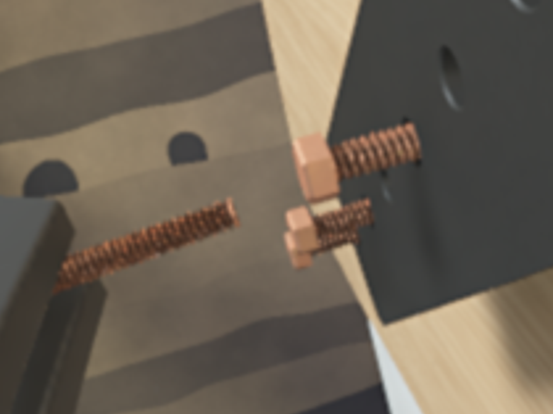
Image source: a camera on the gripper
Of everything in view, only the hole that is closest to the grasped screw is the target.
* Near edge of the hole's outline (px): (389, 182)
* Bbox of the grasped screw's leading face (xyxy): [229, 197, 240, 227]
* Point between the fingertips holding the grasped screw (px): (42, 248)
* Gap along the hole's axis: 19.0 mm
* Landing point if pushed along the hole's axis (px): (384, 169)
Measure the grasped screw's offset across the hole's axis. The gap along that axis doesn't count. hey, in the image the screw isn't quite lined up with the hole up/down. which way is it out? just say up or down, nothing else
up
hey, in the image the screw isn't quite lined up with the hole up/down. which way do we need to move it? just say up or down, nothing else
down
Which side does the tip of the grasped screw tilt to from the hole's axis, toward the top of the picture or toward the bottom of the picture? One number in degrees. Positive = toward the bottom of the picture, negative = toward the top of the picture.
-3.7
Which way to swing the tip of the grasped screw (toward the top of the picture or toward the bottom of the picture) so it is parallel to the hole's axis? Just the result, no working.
Down
